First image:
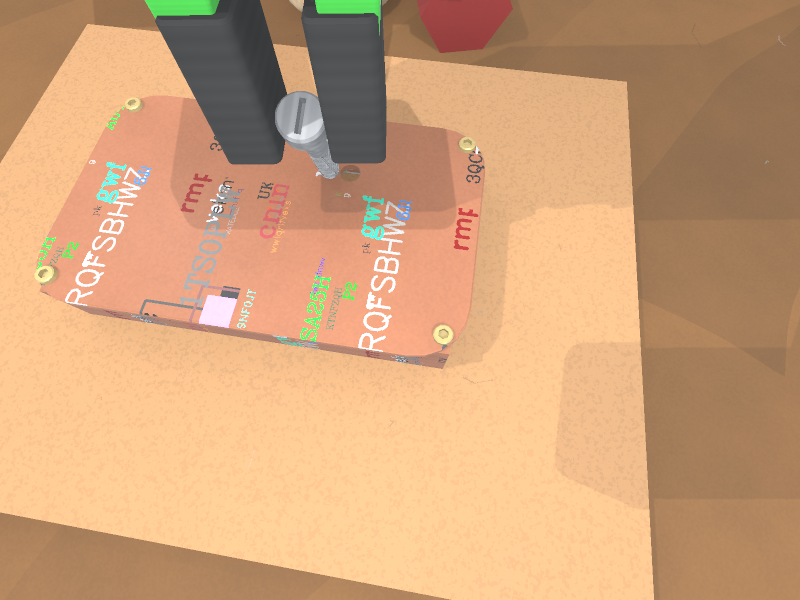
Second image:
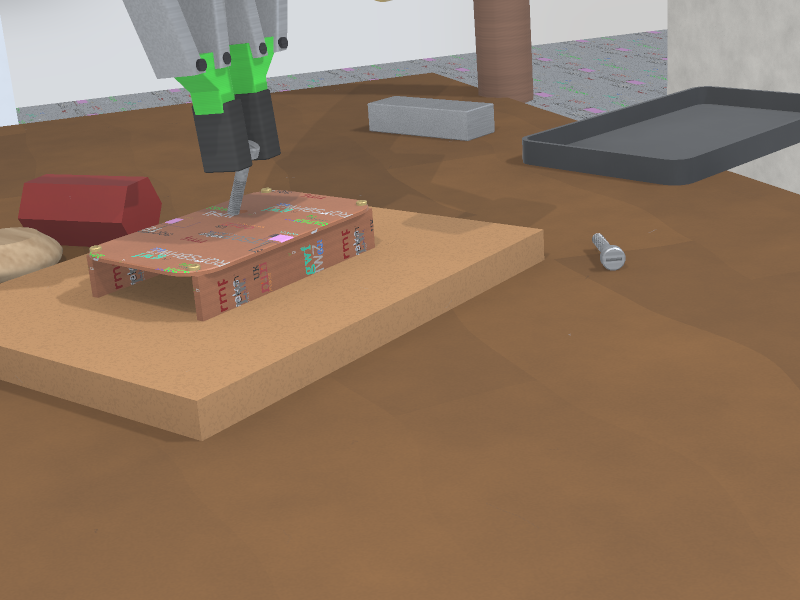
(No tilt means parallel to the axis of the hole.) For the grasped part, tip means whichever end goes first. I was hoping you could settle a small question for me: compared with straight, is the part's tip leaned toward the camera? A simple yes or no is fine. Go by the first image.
No
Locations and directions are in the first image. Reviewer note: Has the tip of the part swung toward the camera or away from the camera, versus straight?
The tip has swung 21° away from the camera.
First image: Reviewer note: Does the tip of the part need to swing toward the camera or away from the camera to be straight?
The tip needs to swing 21° toward the camera.
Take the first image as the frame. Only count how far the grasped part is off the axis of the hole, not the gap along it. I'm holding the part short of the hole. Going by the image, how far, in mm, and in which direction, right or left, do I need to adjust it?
4.9 mm, right
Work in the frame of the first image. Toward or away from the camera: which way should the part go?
Toward the camera
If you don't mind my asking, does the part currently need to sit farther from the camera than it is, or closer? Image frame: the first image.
closer
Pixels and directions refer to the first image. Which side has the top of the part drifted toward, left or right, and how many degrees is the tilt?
Left, 4°
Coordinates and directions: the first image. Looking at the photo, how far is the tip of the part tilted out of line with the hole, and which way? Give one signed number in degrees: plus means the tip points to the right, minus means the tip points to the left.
4°
